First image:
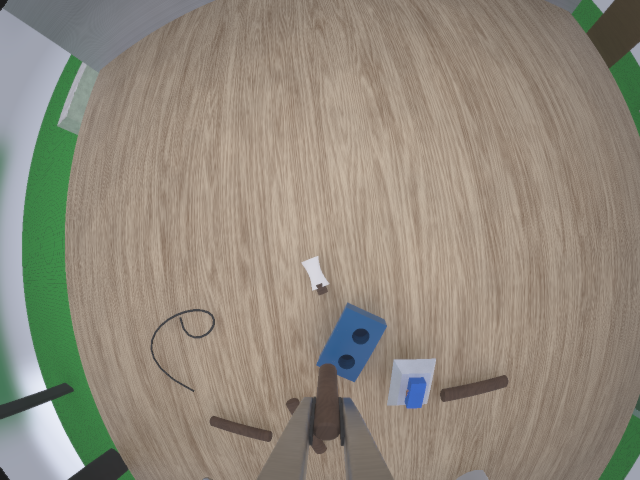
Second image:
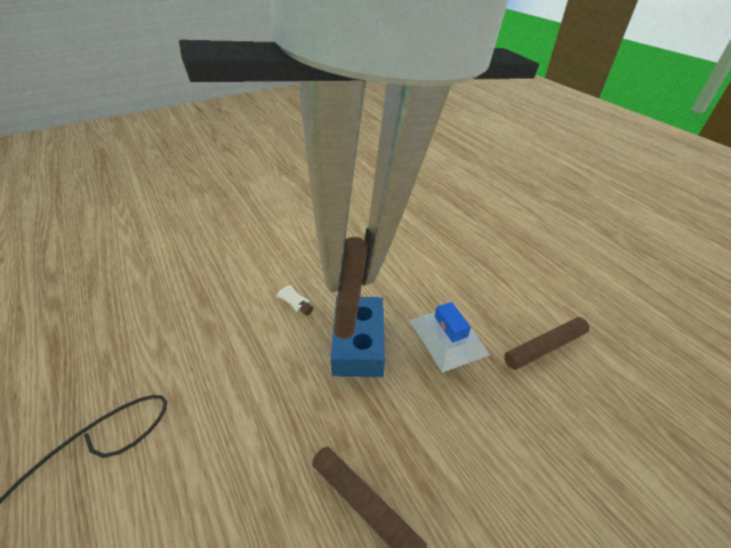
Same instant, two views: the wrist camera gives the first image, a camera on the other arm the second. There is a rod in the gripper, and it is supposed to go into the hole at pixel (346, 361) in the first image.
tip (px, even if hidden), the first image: (327, 370)
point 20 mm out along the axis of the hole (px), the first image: (345, 373)
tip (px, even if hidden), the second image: (343, 332)
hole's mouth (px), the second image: (362, 341)
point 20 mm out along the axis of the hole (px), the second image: (362, 321)
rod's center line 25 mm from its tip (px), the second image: (347, 302)
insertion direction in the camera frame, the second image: [-0.01, 0.73, 0.68]
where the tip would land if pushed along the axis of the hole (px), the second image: (344, 347)
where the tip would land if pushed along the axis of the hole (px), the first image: (330, 361)
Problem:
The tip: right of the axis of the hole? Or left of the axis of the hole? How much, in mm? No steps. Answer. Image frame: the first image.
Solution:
left, 12.2 mm
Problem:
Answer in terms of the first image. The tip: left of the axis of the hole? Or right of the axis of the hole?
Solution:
left
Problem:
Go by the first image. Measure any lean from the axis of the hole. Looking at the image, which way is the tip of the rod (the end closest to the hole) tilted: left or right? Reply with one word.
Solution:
left
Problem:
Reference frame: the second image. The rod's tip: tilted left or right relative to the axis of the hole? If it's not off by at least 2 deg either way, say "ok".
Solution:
left
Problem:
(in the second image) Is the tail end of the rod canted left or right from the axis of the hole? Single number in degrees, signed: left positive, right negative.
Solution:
-6
